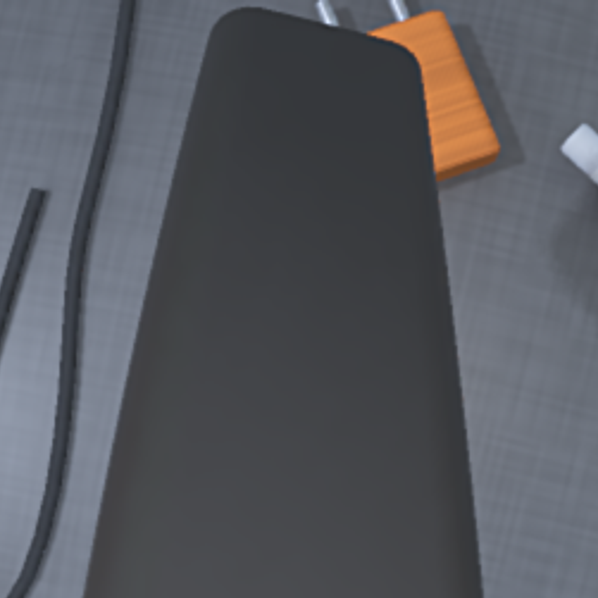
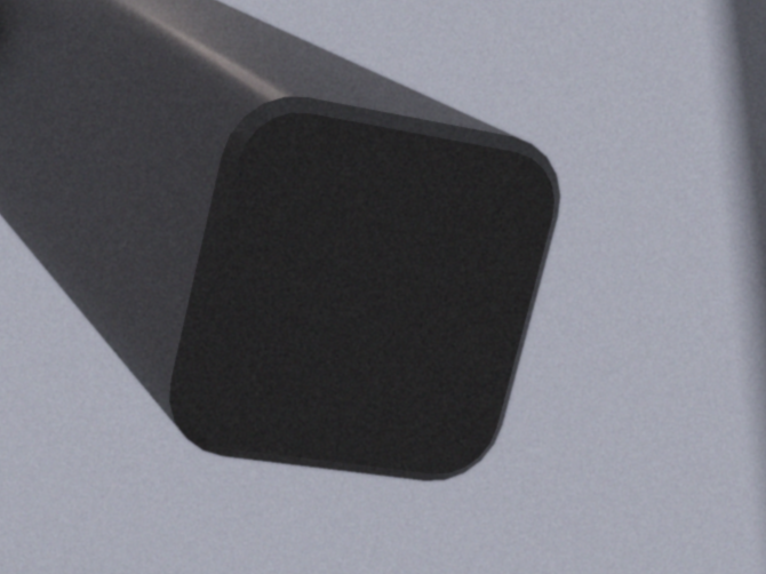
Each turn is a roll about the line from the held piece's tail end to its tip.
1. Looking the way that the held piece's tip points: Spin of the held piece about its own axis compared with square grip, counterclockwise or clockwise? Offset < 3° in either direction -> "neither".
clockwise
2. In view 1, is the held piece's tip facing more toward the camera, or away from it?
away
